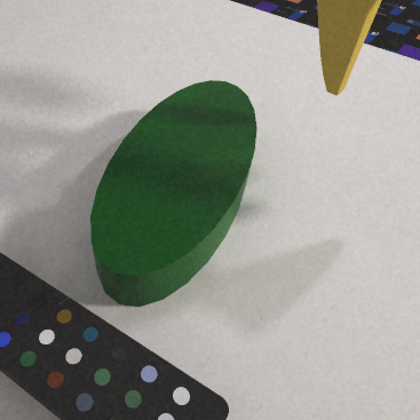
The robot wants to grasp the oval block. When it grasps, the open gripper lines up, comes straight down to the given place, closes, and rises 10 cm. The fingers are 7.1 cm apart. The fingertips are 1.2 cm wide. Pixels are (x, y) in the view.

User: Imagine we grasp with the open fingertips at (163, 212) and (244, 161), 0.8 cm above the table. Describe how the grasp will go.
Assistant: A finger hits the oval block on the way in.
